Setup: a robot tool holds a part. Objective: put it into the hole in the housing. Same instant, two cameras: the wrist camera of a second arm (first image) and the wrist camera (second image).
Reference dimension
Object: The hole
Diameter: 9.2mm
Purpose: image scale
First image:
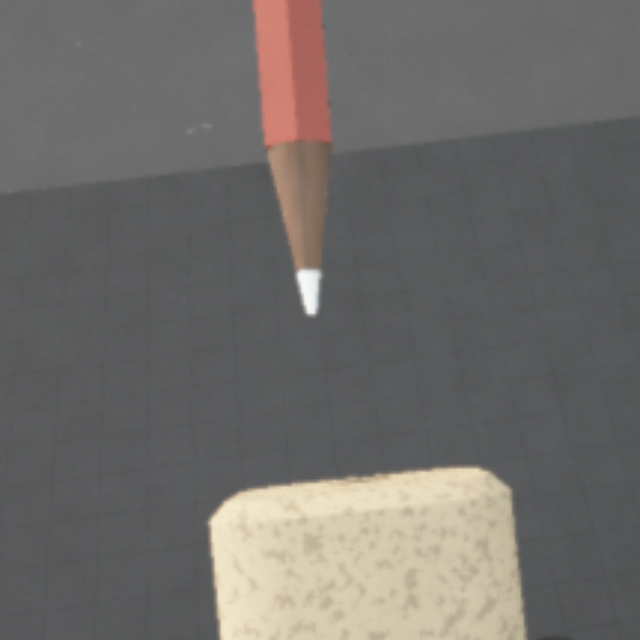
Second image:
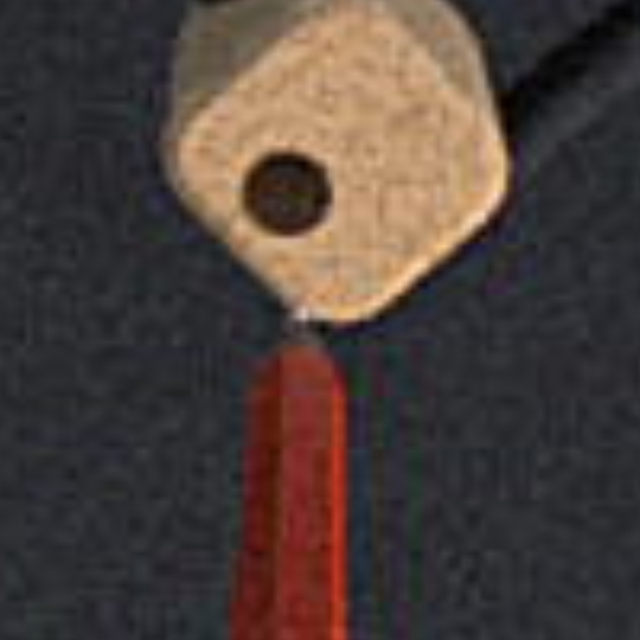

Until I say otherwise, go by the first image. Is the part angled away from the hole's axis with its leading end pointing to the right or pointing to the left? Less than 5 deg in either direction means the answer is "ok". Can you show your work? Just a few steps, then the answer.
Leading end at (311, 313)
30 mm back along its center line: (291, 51)
If it were straight, that would be at (285, 52)
The difference has a component of 6.1 px to the right
At about 8.88 px/mm, that's 6.1 / 8.88 = 0.7 mm
Its tail end leans asin(0.7 / 30) = 1° that way, so its leading end points to the left
=> ok
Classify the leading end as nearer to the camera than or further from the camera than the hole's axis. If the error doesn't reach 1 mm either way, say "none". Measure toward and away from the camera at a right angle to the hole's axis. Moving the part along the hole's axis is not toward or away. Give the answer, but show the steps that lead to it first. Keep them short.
The first image: leading end at (311, 313), hole at (369, 479)
The second image: leading end at (298, 313), hole at (286, 194)
Let g be the gap along the axis, d the offset away from the first image's camera, and s the offset to the right in the first image
s ≈ -4.5 mm
In the first image it looks 19.2 mm out along the axis: 1.0 g + 0.05 d = 19.2
In the second image it looks 1.1 mm across the axis (right is positive): -0.73 d - 0.69 s = 1.1
Solving: g = 19.1 mm, d = 2.7 mm
=> Further
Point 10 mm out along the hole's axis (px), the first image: (360, 389)
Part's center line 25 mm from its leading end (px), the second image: (294, 417)
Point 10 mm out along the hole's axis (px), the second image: (286, 228)
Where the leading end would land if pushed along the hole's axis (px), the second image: (297, 243)
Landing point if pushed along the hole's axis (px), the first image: (328, 482)
